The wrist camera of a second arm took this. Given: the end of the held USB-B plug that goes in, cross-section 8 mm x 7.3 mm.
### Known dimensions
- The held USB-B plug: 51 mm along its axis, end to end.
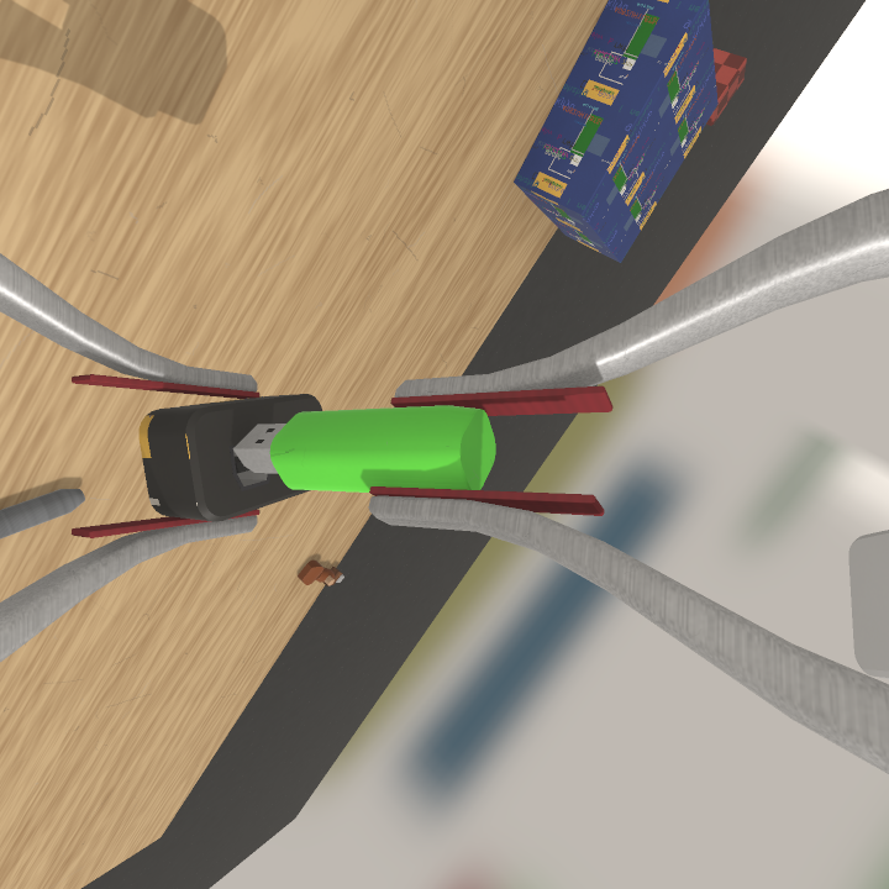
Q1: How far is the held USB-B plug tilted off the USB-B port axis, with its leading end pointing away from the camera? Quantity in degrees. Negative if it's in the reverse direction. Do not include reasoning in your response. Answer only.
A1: -2
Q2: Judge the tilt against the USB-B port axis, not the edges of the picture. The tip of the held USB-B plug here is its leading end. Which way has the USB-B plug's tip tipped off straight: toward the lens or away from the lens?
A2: Toward the lens, by 2°.
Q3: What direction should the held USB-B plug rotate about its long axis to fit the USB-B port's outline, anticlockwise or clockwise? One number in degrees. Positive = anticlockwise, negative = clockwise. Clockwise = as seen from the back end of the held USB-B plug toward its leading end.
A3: -29
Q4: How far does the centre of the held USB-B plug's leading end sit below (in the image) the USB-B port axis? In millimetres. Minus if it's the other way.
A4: -3.0
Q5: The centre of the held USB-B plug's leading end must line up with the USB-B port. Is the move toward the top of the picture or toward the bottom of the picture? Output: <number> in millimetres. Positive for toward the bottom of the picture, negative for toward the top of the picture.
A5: +3.0
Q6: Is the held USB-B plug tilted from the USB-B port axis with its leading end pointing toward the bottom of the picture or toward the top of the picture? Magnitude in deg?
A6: 1 degree down
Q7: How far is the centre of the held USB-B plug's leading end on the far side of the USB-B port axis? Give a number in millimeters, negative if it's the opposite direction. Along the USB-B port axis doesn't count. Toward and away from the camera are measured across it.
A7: -0.2
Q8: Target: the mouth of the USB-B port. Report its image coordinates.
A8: [252, 464]
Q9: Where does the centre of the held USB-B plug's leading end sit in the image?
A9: [253, 450]
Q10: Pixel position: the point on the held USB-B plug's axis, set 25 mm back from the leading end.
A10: [351, 450]
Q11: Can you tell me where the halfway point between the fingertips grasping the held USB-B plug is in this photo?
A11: [389, 450]
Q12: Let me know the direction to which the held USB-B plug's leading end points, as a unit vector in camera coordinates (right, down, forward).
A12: [-0.88, 0.01, 0.48]
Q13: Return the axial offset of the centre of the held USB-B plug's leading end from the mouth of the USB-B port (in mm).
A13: 0.3
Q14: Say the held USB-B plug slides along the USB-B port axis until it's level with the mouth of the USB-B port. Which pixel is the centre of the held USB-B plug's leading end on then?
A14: [252, 450]
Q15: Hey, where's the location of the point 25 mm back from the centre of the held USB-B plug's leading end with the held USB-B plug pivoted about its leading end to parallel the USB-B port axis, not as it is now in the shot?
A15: [348, 451]
